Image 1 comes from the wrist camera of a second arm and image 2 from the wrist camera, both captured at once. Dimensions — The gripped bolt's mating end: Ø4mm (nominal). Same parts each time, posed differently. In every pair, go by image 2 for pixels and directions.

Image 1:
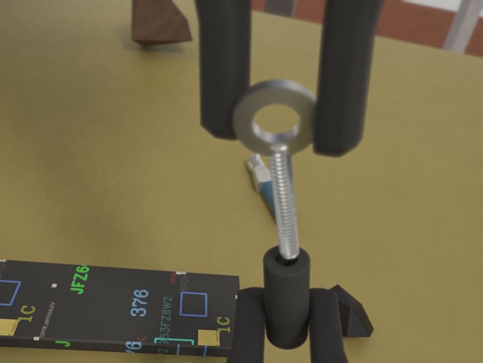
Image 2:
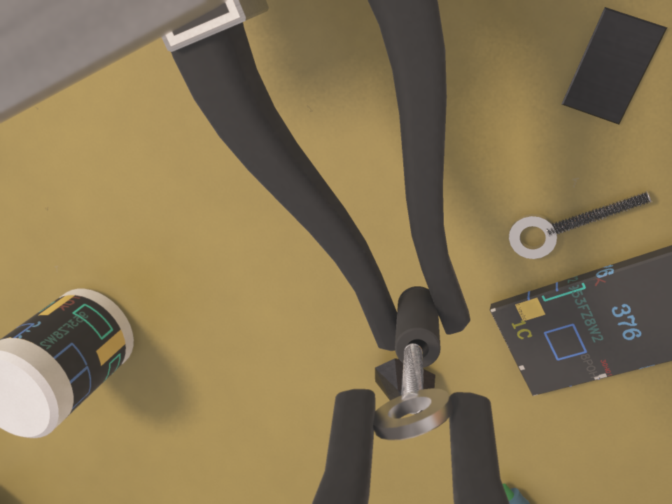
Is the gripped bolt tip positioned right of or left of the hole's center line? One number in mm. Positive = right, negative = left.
-0.9

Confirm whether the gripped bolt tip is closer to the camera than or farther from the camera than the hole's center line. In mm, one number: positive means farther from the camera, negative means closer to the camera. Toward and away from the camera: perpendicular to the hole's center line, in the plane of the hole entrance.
-0.8

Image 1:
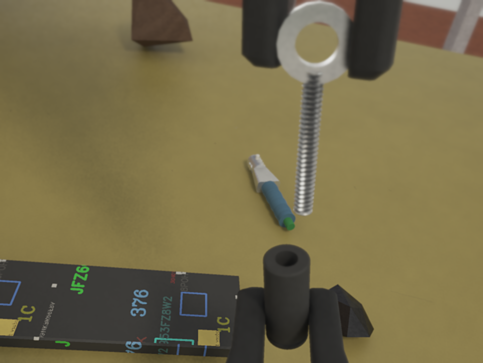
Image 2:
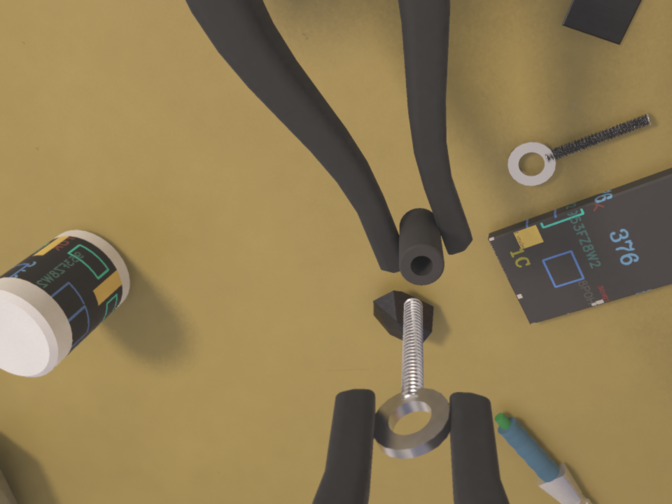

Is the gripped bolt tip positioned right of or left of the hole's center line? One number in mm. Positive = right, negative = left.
-2.1

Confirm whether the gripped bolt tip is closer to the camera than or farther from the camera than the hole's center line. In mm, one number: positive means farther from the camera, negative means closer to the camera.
4.5

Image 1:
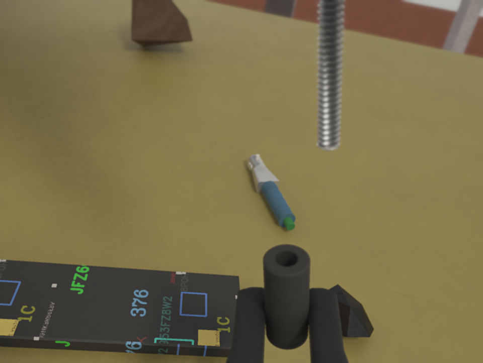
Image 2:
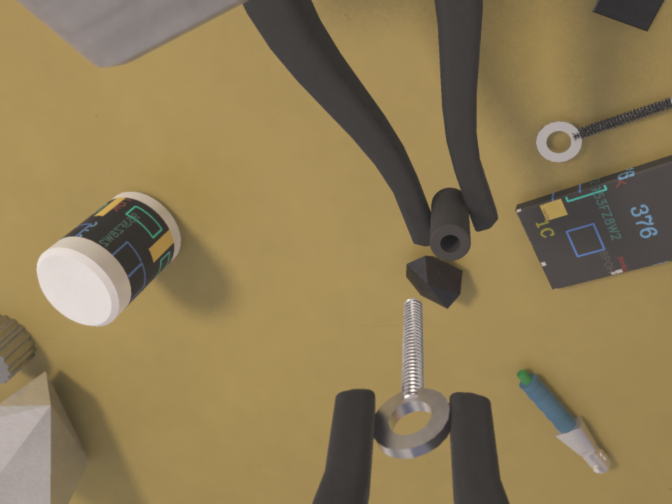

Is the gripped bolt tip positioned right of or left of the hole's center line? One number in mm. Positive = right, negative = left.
-7.7

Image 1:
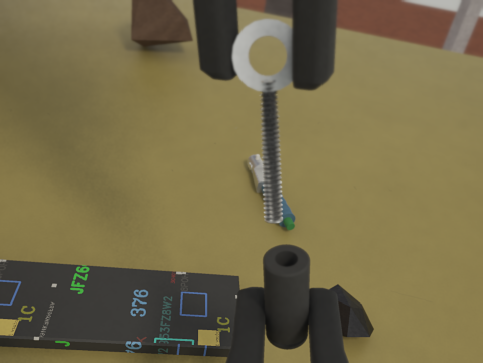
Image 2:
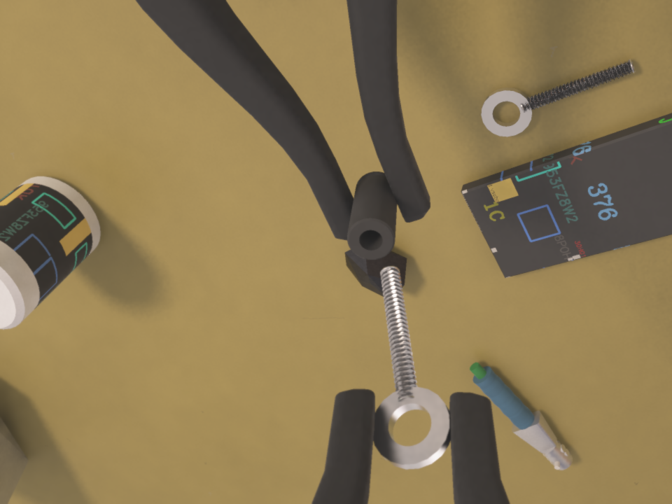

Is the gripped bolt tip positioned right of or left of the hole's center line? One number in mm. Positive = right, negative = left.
4.4

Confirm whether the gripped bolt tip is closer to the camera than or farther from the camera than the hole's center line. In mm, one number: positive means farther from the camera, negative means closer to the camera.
3.2

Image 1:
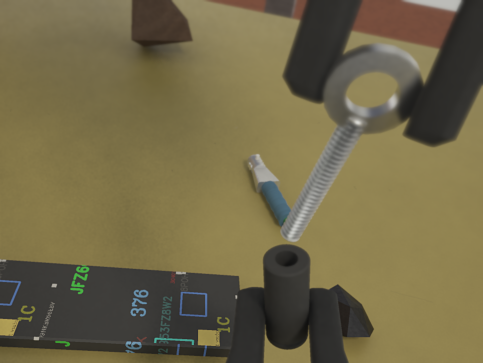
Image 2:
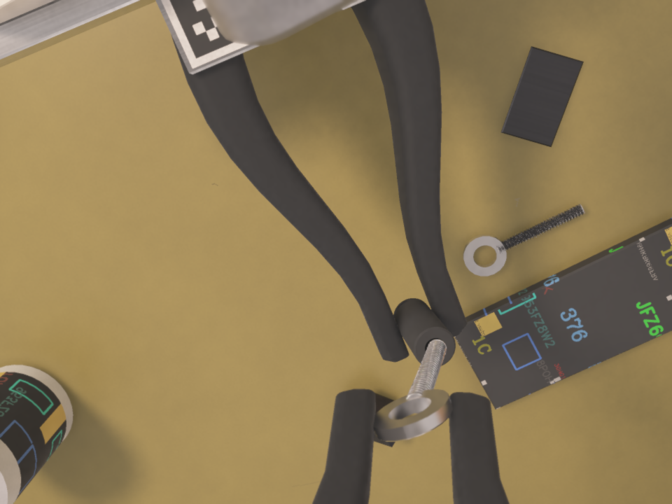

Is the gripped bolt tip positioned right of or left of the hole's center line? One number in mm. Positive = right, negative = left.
-2.5

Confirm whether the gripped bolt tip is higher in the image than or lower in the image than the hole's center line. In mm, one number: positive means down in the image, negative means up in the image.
-4.3
